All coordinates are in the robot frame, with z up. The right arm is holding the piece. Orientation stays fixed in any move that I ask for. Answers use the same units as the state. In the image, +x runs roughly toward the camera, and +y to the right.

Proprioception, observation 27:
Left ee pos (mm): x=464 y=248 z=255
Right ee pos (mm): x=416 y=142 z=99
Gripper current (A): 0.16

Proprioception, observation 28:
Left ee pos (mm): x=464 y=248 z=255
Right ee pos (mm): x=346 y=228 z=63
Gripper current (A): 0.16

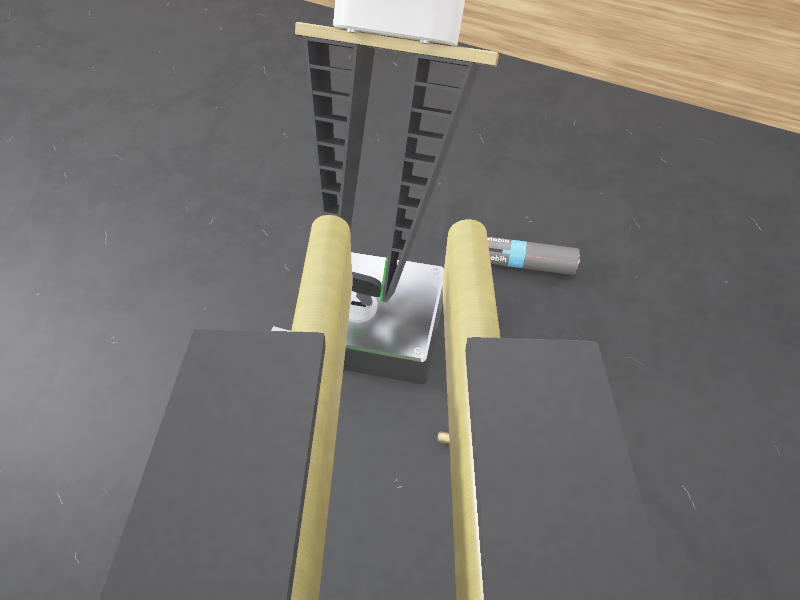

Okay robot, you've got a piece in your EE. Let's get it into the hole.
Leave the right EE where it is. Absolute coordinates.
x=346 y=228 z=63

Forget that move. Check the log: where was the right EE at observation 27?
x=416 y=142 z=99

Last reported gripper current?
0.16 A
